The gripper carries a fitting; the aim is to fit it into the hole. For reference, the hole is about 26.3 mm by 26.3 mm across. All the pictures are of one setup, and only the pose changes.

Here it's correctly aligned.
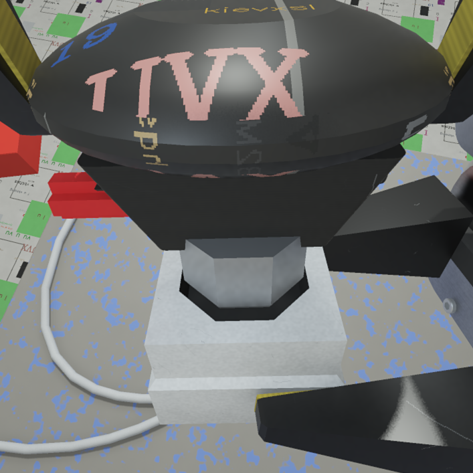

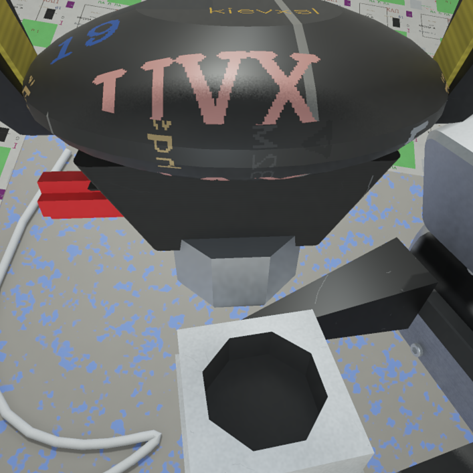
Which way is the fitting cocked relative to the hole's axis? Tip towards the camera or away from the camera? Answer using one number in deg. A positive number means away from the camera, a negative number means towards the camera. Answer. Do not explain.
-0.2

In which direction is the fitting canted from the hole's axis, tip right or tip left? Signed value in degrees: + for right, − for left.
0.4

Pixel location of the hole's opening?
(263, 383)

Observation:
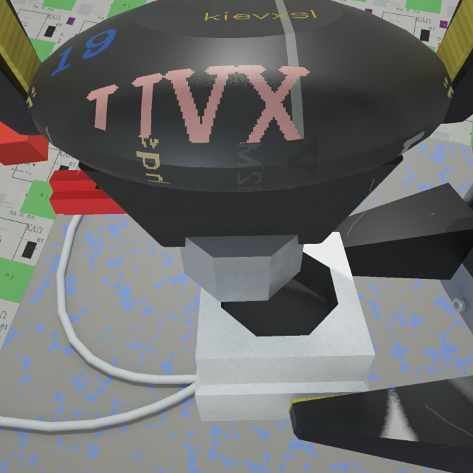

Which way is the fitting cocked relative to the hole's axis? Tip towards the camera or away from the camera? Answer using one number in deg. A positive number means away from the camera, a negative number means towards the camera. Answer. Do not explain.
0.7

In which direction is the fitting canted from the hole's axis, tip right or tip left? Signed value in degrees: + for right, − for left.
-0.7

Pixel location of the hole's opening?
(277, 286)

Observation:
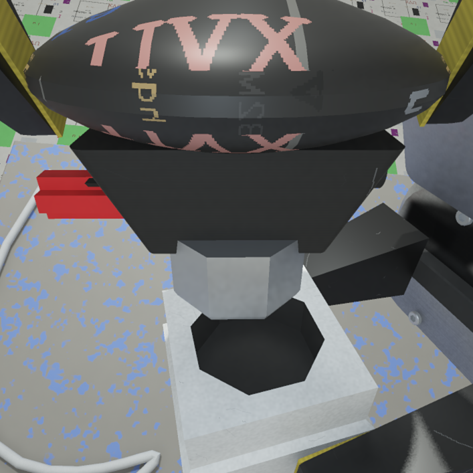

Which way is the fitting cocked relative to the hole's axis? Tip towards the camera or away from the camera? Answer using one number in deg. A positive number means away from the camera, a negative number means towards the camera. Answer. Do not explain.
-5.9

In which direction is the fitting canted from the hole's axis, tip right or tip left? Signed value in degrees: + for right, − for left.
-1.2

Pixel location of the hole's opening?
(256, 332)

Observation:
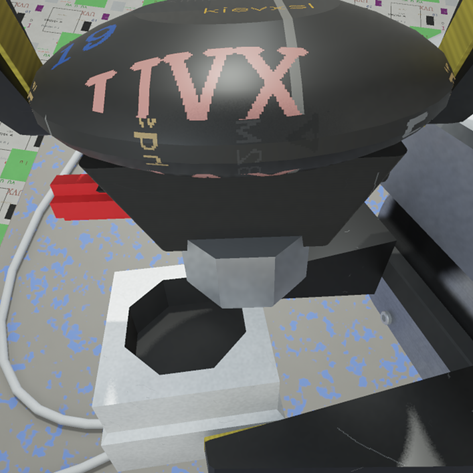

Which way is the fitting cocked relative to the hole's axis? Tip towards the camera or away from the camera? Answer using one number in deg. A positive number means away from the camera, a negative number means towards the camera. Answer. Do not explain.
-0.2

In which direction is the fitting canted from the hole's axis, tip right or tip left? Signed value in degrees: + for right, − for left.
0.8

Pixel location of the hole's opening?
(185, 319)

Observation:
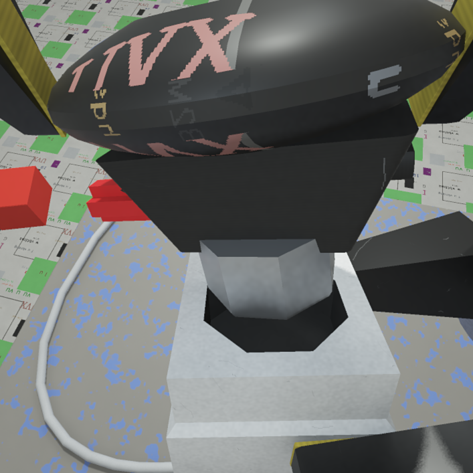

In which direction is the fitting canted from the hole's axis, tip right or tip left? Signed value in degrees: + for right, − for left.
8.5

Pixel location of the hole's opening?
(273, 299)

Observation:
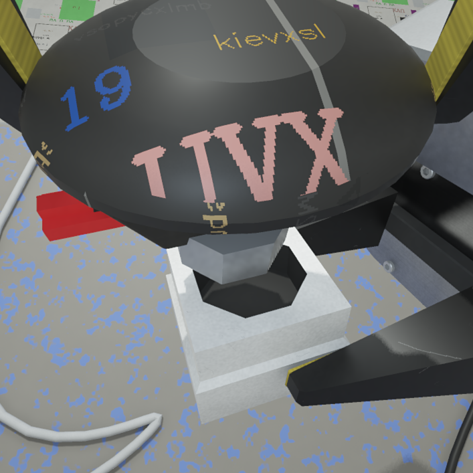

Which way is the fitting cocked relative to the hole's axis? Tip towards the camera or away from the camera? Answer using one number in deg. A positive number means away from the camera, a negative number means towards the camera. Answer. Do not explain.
16.8

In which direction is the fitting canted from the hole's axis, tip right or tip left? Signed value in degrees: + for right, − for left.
-4.3

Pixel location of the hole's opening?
(249, 271)

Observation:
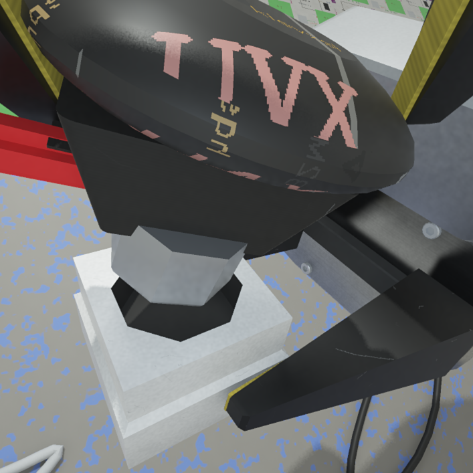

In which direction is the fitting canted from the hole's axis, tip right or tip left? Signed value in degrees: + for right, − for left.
-16.7

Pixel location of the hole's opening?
(178, 286)
